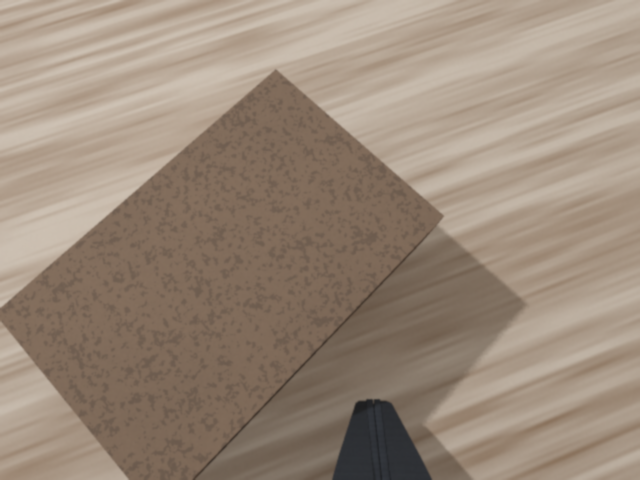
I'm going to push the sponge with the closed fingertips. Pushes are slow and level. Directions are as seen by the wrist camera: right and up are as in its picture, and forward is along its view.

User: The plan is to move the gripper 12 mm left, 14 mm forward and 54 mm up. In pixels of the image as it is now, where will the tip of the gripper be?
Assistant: (327, 215)

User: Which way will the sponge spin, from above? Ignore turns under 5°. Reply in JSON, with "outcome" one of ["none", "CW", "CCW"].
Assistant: {"outcome": "CCW"}
